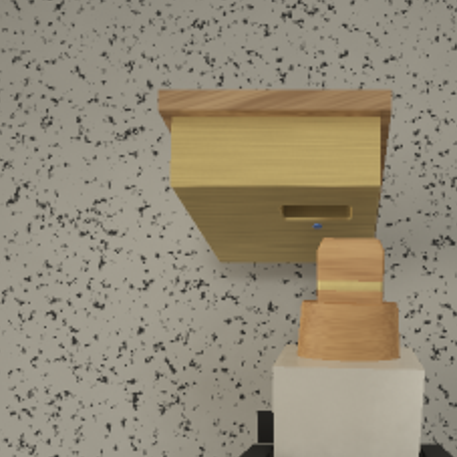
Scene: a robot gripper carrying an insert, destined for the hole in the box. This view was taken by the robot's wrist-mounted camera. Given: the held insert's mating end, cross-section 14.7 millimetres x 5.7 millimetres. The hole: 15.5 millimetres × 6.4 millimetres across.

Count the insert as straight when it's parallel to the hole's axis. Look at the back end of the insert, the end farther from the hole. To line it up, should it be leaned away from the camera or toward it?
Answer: Toward it
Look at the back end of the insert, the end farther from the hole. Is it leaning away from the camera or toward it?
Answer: Away
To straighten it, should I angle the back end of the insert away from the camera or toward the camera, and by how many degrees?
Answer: Toward the camera, 22.3 degrees
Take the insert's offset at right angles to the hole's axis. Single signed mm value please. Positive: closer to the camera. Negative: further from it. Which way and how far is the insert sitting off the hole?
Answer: 2.6
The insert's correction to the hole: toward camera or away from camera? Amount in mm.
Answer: Away from camera, 2.6 mm.
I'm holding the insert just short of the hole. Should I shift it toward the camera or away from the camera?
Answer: I should shift it away from the camera.
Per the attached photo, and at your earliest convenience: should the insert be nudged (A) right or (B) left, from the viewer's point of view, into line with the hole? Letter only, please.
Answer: B
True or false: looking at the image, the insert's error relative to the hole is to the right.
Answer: True
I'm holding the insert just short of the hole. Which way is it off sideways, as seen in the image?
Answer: Right.
